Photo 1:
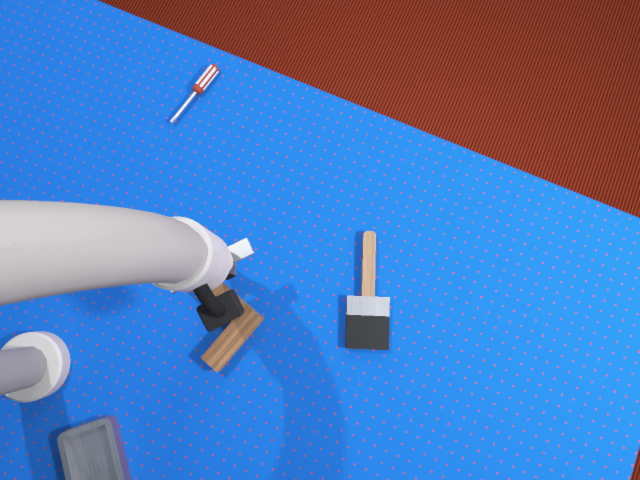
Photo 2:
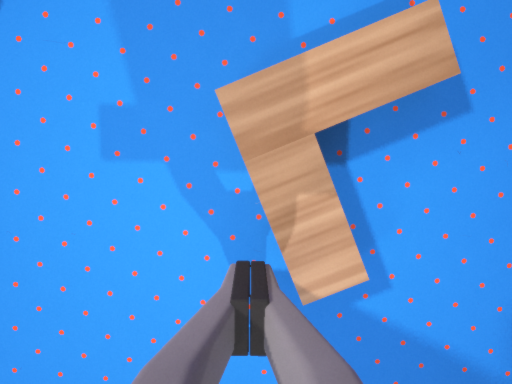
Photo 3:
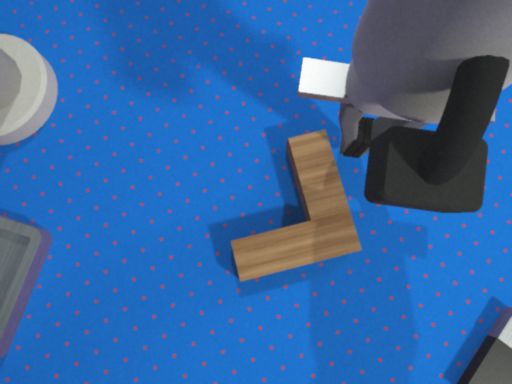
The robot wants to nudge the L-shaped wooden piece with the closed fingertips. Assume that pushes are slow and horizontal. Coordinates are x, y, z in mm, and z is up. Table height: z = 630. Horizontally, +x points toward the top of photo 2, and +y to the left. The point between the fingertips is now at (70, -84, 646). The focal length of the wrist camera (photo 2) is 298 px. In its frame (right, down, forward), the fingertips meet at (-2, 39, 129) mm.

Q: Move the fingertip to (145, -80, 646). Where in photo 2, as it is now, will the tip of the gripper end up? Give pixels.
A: (239, 104)

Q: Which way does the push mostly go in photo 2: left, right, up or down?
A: up

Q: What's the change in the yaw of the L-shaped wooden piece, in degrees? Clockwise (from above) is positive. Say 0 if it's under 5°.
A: 9

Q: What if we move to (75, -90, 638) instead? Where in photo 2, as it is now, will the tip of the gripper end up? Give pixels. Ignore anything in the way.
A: (264, 264)

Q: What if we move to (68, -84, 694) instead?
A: (249, 363)
